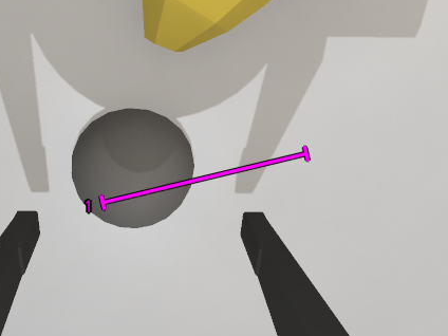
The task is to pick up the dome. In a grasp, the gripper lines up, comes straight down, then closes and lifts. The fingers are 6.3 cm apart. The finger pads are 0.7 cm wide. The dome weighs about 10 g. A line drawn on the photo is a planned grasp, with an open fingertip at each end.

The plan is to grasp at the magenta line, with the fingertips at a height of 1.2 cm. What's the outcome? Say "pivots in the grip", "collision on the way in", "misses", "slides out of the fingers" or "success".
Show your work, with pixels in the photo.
Open fingertips: [102, 202] and [306, 153]
Way in: a finger hits the dome at [96, 204].
Answer: collision on the way in
